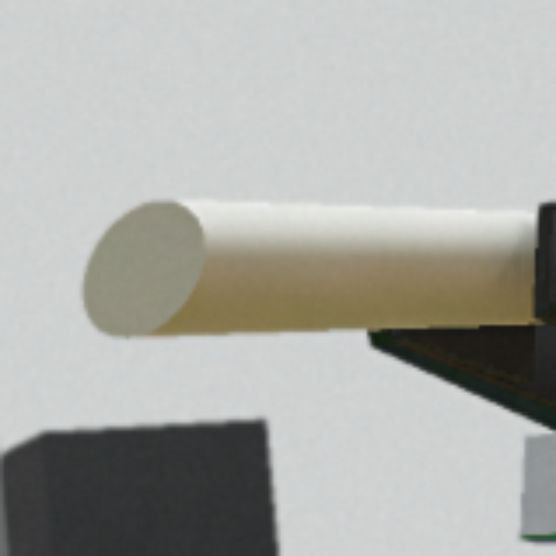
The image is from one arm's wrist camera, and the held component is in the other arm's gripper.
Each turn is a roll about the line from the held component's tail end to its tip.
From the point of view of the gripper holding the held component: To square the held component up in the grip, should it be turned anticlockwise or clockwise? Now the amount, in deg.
anticlockwise, 16°

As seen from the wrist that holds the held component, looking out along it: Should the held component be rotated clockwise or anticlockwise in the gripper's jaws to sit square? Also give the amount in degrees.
anticlockwise, 16°

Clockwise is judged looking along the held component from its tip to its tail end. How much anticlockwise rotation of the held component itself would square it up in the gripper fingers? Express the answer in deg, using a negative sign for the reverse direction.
-16

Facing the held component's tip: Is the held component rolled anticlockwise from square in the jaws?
yes

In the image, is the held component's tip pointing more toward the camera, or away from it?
toward
